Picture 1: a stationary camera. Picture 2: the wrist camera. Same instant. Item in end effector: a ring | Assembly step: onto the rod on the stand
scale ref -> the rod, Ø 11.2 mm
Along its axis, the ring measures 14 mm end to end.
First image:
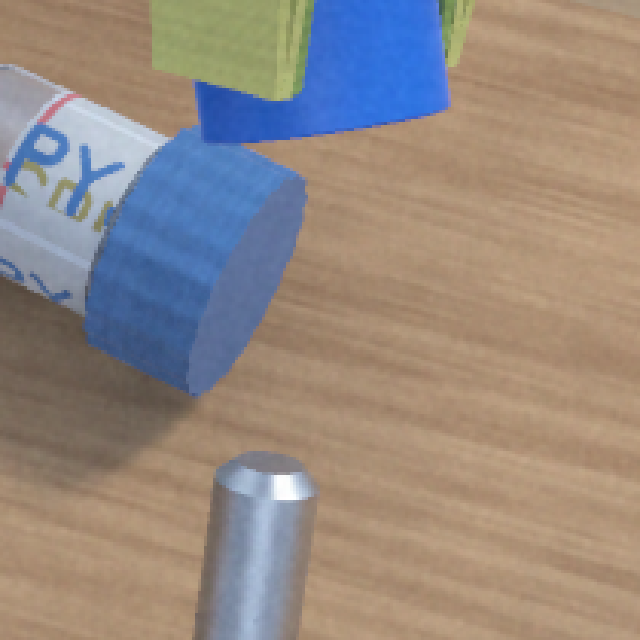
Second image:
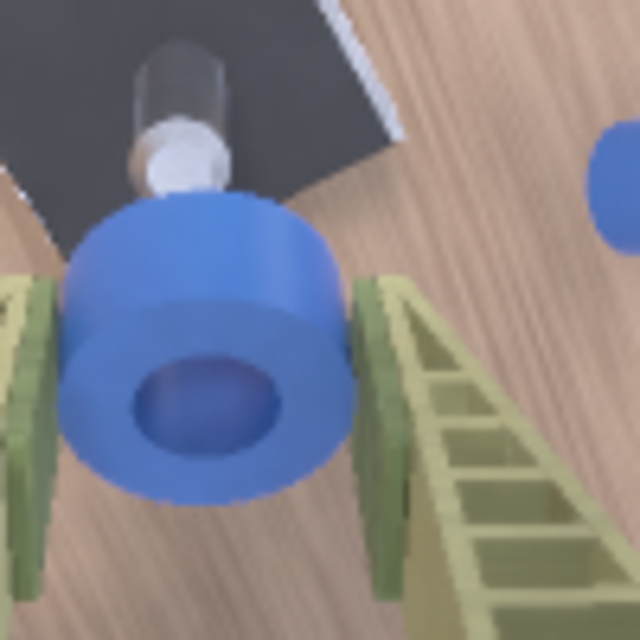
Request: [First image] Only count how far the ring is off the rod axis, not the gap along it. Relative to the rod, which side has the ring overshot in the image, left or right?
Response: Right

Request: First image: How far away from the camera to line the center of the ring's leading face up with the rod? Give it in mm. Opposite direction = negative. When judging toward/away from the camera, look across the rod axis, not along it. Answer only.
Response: 3.0

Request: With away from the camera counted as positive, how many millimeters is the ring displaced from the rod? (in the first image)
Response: -3.0 mm

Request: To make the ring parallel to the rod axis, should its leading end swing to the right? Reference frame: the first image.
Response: No

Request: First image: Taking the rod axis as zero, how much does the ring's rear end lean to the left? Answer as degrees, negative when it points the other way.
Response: 16

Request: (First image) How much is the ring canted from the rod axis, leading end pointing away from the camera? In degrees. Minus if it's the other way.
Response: -8

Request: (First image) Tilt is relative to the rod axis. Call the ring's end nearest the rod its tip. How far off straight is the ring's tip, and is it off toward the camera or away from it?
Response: 8°, toward the camera
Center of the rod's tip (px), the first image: [269, 462]
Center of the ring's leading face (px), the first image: [325, 124]
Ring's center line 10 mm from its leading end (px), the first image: [312, 24]
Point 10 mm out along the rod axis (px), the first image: [282, 373]
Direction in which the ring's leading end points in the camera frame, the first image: [0.15, 0.97, 0.19]
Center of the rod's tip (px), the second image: [179, 173]
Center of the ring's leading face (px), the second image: [201, 297]
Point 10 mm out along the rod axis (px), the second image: [179, 206]
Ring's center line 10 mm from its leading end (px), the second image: [205, 377]
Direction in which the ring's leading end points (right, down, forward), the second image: [-0.03, -0.68, 0.73]
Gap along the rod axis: 37.2 mm
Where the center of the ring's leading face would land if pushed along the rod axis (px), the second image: [199, 154]
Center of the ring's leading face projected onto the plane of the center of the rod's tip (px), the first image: [275, 473]
